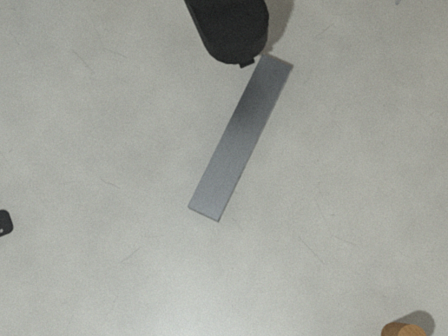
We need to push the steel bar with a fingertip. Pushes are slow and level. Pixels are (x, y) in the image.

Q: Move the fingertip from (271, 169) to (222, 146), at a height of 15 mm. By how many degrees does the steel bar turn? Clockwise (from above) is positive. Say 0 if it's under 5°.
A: 24
